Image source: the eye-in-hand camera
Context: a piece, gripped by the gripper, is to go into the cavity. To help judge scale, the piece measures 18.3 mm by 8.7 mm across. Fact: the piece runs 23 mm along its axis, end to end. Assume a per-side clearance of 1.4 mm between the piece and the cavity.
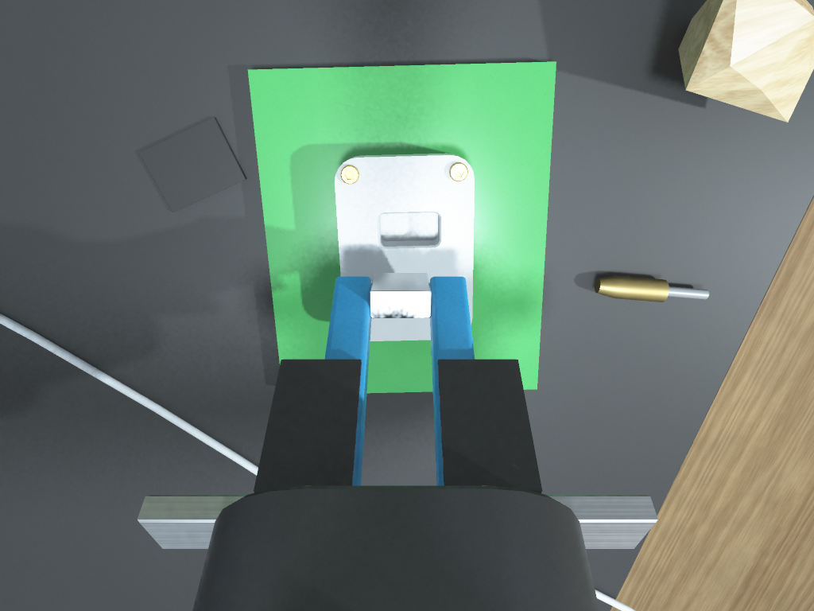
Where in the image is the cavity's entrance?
[409, 230]
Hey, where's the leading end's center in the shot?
[400, 285]
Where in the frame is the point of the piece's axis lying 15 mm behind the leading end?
[400, 297]
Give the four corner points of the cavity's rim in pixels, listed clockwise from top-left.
[378, 214], [439, 212], [439, 245], [379, 247]
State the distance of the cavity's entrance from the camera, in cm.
18.8 cm
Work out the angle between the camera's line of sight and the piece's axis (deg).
14.3
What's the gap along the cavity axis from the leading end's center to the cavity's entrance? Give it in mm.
Unclear from nearly end-on: about 0 to 15 mm. A look from the side would settle it.
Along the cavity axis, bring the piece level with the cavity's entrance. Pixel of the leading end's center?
[401, 276]
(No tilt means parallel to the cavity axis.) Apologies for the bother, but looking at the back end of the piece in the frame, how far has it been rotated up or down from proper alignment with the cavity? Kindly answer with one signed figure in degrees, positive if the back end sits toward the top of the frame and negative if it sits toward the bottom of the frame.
+1.8°
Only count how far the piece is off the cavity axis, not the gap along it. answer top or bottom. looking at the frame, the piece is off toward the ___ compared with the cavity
bottom
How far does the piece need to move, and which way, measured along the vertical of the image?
17 mm toward the top
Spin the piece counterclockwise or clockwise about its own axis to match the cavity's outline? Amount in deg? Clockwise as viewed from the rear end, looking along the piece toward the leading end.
1.4° counterclockwise
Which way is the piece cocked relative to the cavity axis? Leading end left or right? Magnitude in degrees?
0.3° left
